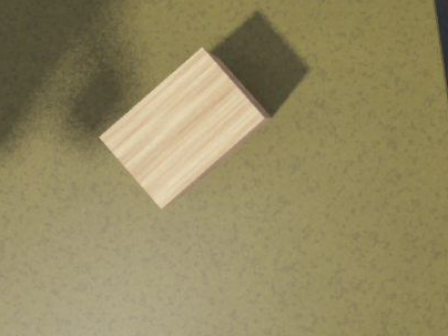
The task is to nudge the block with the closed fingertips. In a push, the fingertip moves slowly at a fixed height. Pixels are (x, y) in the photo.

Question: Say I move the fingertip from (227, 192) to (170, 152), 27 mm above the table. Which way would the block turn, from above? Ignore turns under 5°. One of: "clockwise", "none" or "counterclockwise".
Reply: clockwise
